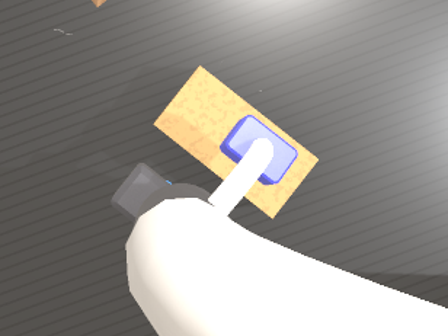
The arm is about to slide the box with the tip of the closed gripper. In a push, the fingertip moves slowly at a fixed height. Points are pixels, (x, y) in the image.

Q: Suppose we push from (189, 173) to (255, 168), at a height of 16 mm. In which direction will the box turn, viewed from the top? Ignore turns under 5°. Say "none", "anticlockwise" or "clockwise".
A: anticlockwise
